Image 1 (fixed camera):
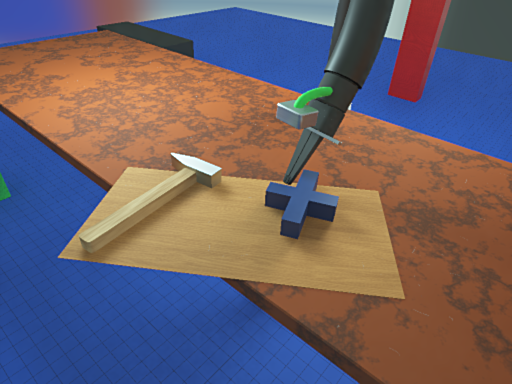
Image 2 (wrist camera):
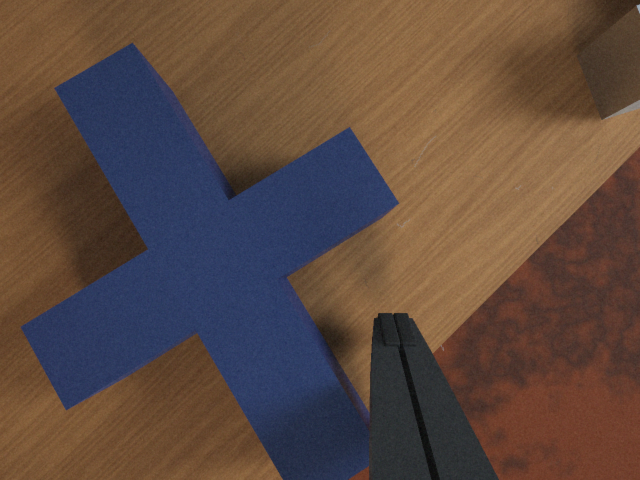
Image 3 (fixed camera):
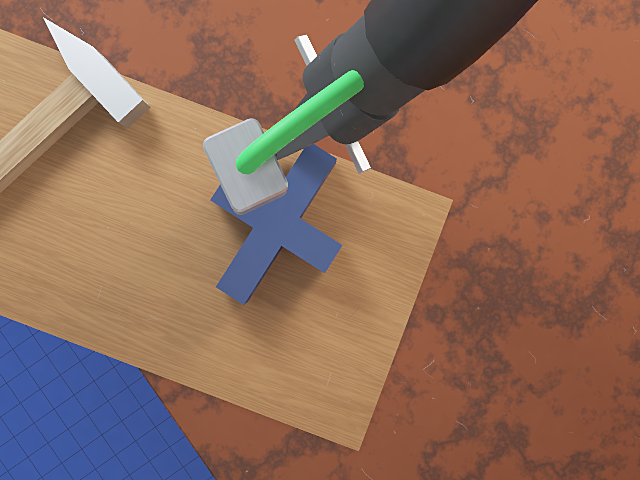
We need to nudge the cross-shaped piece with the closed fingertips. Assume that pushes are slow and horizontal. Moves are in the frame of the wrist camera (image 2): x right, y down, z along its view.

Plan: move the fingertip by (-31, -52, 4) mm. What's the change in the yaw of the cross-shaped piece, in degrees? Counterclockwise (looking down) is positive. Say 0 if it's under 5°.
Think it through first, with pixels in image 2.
The push goes from (391, 326) to (301, 178).
In image 2, it goes mostly up.
The center of mass is at (225, 265).
The push's line passes right of the center of mass.
Pushing up, right of the center of mass, turns it counterclockwise.
Answer: 24

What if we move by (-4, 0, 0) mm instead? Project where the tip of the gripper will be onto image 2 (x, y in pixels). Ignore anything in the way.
(379, 326)

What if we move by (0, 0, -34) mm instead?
(416, 356)
